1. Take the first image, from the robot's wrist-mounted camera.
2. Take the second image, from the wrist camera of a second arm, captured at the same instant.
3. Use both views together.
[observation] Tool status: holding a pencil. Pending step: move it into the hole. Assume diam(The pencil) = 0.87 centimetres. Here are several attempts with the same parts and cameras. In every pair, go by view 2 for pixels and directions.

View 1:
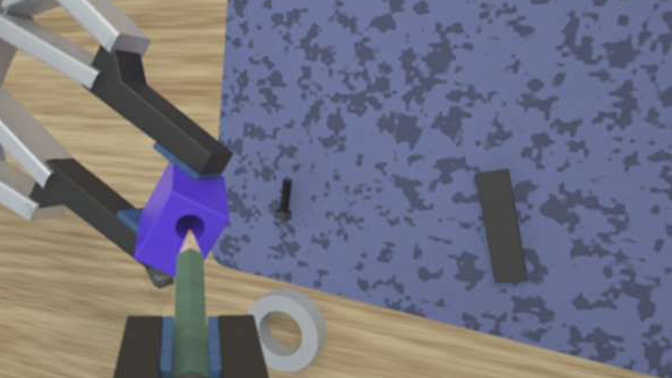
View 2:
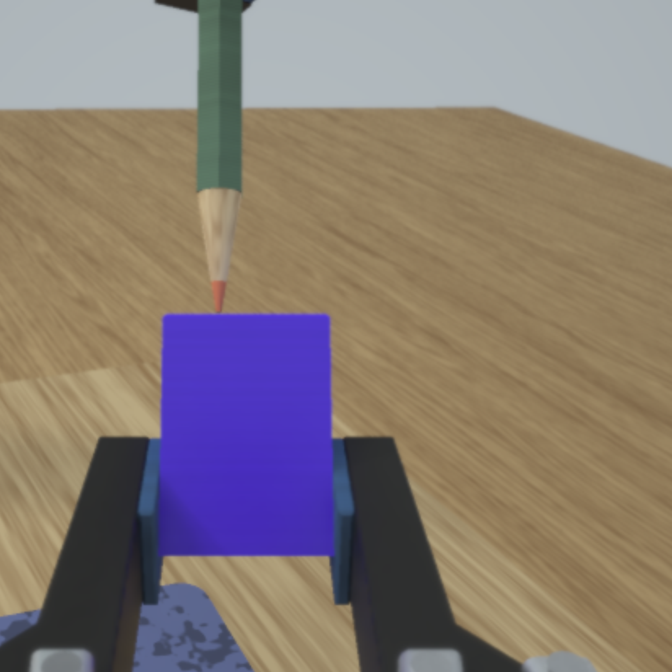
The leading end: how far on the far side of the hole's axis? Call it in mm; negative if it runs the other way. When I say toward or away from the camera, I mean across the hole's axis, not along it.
0.0

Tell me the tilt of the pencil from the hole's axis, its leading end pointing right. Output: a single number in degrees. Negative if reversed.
0
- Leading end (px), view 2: [218, 312]
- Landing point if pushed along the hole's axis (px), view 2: [218, 324]
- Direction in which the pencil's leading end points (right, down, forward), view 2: [0.00, 0.98, -0.20]

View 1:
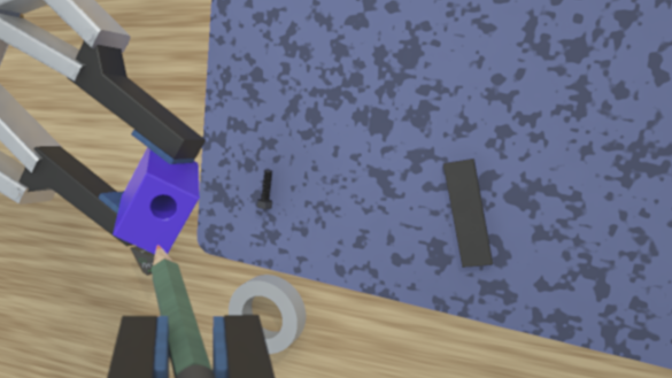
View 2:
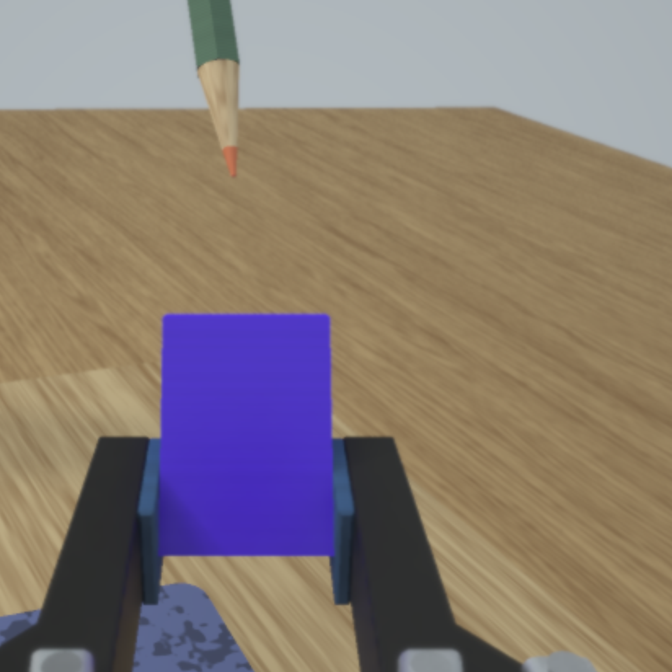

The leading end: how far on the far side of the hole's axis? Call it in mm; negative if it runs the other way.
0.2

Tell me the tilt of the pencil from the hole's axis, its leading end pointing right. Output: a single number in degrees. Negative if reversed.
8
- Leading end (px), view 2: [233, 176]
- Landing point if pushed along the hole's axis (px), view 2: [233, 324]
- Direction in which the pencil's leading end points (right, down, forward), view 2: [0.14, 0.95, -0.28]
